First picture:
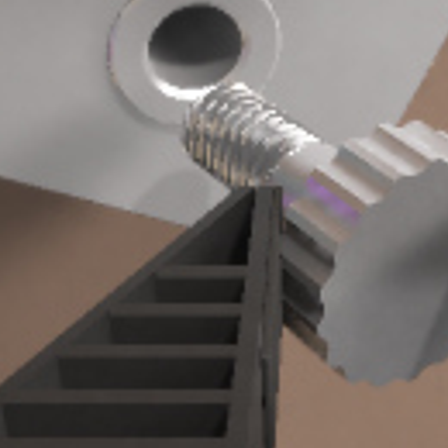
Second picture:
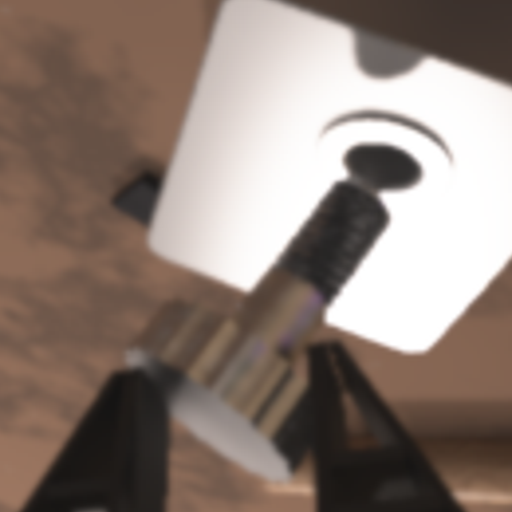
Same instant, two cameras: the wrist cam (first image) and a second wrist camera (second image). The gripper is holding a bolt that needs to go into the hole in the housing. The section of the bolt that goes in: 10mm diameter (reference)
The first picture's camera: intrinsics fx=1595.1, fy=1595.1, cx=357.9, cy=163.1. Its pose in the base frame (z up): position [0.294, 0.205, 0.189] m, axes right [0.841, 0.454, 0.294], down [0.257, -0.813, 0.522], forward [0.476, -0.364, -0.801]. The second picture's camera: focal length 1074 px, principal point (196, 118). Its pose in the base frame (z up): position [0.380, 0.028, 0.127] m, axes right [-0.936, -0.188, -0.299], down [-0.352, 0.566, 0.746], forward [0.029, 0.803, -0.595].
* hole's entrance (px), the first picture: (196, 51)
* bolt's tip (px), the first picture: (218, 122)
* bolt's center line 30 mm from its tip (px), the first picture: (394, 252)
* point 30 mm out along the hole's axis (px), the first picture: (264, 200)
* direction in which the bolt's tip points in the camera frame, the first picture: [-0.61, -0.42, 0.67]
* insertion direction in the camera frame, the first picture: [-0.29, -0.52, 0.80]
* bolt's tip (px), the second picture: (363, 201)
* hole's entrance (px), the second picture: (382, 167)
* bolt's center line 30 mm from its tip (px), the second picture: (227, 387)
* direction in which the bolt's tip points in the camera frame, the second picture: [0.59, -0.70, 0.41]
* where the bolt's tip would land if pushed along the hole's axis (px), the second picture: (376, 148)
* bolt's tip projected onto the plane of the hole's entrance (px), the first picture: (200, 82)

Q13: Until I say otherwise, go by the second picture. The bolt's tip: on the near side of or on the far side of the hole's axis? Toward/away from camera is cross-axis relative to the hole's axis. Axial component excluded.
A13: near side

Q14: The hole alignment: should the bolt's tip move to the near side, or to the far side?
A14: far side

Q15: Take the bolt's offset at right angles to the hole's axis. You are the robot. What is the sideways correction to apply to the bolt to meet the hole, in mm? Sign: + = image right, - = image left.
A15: +1.4 mm

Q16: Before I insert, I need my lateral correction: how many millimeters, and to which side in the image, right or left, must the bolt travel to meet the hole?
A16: 1.4 mm, right

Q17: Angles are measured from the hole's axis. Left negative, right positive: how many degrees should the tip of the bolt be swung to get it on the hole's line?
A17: -18.9°

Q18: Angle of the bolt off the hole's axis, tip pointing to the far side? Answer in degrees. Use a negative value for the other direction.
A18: -7.4

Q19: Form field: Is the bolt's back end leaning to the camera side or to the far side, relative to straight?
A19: The back end leans 7.4° to the far side.
